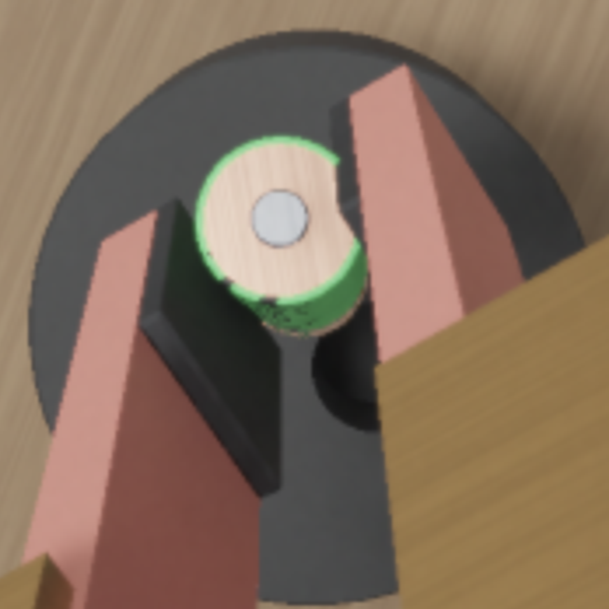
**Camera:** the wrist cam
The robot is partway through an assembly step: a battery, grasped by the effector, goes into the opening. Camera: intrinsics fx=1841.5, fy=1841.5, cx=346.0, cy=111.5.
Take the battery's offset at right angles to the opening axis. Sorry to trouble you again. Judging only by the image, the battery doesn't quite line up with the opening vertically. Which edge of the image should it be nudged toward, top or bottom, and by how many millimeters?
Bottom, 13.2 mm

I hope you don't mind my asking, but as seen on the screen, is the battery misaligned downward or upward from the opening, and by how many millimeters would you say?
Upward, 13.2 mm

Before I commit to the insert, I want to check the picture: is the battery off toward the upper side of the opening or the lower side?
It's off toward the upper side in the picture.

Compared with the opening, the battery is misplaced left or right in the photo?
Left

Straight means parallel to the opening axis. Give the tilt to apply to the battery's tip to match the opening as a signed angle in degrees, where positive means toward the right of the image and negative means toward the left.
-2°

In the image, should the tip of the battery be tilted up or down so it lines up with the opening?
up

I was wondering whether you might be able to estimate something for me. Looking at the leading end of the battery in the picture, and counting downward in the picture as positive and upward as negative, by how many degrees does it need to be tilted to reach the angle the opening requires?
-15°

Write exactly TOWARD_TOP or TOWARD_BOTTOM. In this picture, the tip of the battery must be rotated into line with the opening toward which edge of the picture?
TOWARD_TOP
